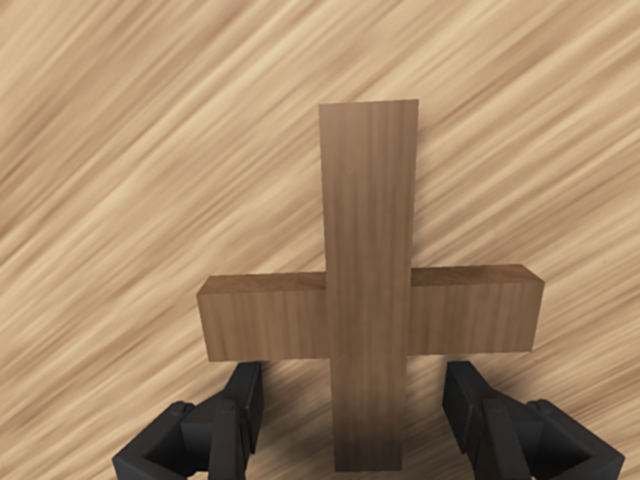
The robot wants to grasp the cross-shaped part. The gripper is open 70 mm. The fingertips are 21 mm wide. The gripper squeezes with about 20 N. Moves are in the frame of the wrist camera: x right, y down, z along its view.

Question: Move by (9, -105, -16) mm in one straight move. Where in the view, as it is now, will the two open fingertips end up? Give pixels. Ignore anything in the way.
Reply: (281, 97) and (488, 93)

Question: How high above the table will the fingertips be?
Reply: -12 mm

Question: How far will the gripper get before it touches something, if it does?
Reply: About 6 mm

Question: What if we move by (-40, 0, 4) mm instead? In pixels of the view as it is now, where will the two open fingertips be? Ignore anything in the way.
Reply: (164, 379) and (338, 378)
